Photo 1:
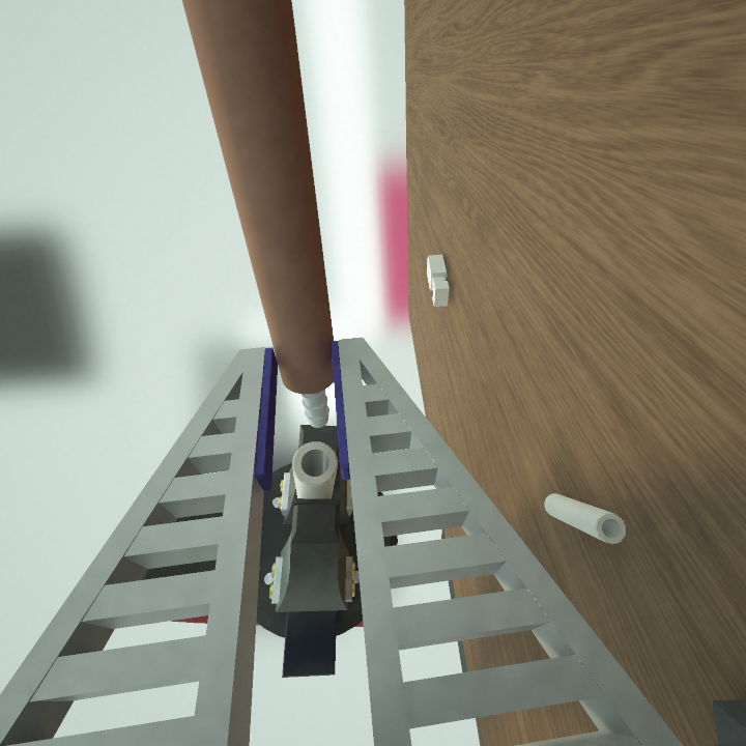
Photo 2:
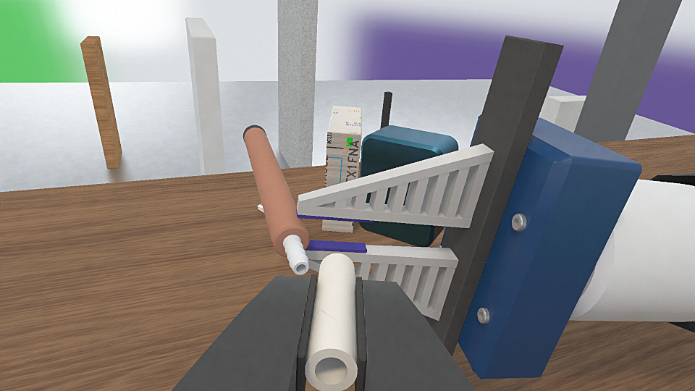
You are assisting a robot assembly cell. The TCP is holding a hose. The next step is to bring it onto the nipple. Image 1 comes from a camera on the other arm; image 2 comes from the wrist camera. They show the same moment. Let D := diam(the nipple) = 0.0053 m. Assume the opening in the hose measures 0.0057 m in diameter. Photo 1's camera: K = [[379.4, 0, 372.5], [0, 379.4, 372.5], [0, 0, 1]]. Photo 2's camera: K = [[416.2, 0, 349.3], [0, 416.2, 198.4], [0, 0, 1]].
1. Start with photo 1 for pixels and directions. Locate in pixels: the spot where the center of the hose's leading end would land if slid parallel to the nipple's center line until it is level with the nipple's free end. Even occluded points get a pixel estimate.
(313, 455)
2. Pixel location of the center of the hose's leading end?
(315, 462)
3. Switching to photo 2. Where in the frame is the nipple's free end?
(301, 268)
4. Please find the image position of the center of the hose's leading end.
(337, 268)
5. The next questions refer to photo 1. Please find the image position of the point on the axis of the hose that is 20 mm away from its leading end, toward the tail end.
(314, 486)
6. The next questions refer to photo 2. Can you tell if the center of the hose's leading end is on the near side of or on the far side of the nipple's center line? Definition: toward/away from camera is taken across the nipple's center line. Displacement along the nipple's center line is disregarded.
far side
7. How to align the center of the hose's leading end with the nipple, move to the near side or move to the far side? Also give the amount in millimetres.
near side, 3 mm
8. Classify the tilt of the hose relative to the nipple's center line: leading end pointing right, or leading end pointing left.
right
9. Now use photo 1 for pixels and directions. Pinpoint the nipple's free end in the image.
(318, 420)
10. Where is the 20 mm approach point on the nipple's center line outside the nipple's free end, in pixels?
(328, 472)
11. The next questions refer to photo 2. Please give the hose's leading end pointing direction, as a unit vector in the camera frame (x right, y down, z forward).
[0.00, -0.29, 0.96]
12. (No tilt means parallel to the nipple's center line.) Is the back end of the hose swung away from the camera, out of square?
No
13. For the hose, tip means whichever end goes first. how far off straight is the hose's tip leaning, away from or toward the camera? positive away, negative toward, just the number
+15°
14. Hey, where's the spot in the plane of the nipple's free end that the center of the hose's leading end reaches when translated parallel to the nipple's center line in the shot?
(334, 263)
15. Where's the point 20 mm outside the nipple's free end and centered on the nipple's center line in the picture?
(319, 320)
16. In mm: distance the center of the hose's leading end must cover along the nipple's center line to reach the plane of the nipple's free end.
2 mm
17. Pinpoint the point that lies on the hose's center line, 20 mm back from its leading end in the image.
(334, 309)
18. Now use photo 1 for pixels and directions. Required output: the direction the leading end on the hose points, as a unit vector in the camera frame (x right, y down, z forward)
[0.13, -0.50, -0.86]
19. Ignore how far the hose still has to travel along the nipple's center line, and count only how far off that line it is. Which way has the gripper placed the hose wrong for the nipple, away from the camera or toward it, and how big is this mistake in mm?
Toward the camera, 9 mm.
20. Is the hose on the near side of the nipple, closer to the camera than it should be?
Yes
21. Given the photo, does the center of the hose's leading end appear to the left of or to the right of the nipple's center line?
left
